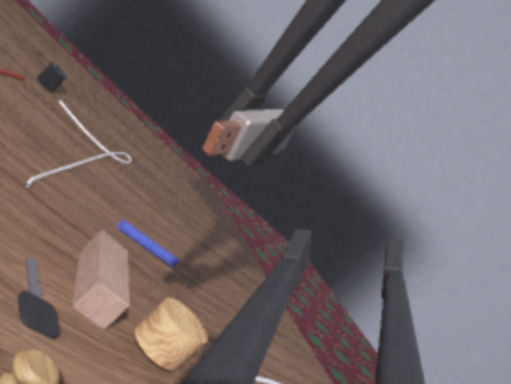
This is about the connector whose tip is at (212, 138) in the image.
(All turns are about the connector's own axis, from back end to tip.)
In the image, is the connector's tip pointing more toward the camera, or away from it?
Toward

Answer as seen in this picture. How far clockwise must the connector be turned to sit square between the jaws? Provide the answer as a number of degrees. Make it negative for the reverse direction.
13

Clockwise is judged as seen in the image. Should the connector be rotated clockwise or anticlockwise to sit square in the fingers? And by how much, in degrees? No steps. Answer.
13° clockwise
